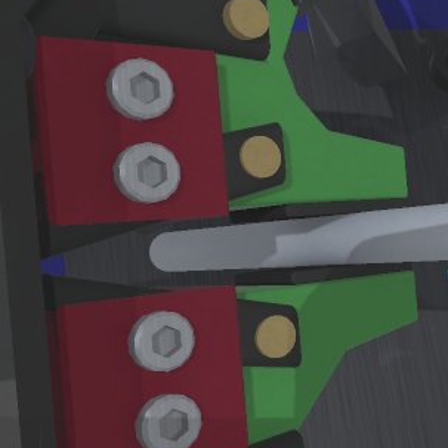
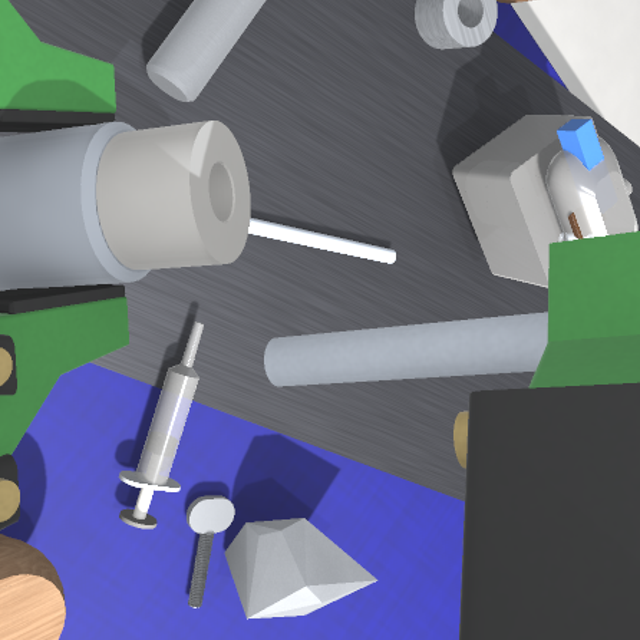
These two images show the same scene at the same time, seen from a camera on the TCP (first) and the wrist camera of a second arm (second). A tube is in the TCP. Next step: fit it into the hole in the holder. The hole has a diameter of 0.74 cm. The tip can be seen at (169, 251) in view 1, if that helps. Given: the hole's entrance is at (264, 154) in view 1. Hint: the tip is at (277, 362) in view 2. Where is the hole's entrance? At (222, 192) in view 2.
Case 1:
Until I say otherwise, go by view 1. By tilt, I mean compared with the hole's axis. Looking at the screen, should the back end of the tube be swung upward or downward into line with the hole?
downward
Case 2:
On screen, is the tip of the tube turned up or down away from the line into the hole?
down
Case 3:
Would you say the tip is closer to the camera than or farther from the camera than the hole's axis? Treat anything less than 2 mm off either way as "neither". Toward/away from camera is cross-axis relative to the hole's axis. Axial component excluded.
closer
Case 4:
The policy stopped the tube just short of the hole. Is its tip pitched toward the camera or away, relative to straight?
Its tip is pitched away from the camera.
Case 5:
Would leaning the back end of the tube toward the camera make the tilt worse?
Yes
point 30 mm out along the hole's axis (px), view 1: (369, 174)
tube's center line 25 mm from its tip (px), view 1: (249, 246)
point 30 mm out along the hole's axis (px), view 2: (463, 167)
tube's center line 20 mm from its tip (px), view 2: (418, 351)
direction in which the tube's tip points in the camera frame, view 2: [-0.84, 0.16, 0.52]
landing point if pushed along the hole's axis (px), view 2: (257, 362)
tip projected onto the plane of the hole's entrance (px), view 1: (161, 248)
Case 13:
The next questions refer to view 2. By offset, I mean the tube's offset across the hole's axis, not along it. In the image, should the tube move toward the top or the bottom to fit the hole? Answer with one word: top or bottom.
top
